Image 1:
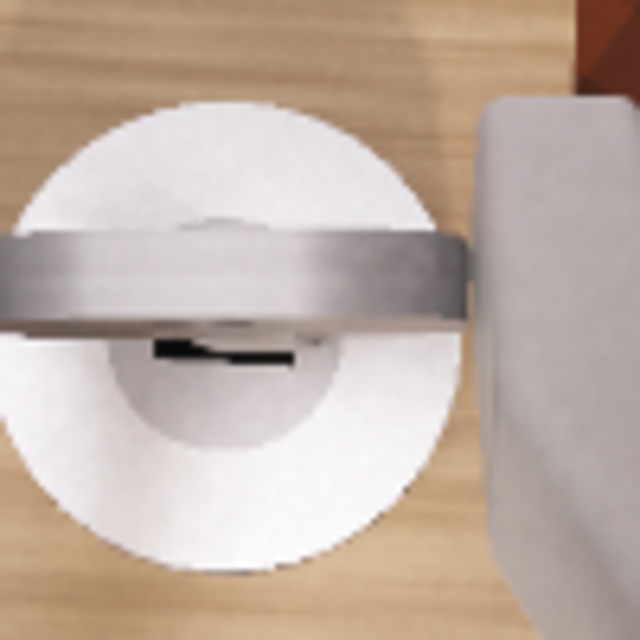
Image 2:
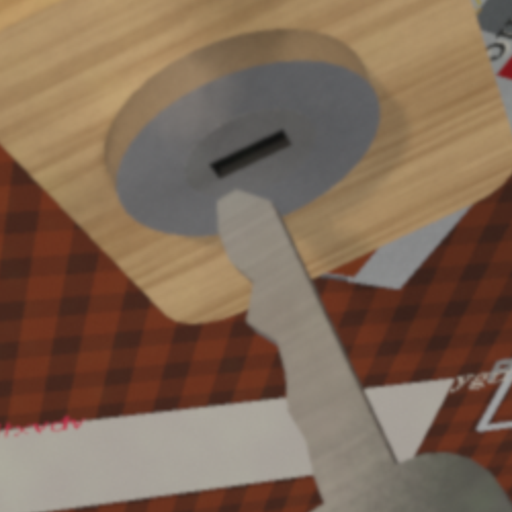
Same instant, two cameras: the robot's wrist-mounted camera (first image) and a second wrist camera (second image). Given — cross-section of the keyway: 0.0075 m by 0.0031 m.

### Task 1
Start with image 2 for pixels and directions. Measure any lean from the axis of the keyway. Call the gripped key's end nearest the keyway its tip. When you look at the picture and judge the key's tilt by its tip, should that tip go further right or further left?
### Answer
The tip should go further right.
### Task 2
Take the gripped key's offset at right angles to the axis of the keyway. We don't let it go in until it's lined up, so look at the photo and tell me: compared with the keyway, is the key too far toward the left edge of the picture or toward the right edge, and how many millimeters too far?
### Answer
Toward the left edge, 3.2 mm
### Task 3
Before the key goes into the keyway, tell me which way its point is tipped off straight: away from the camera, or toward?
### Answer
Away
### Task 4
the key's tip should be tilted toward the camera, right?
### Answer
yes
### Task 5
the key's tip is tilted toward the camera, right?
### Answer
no
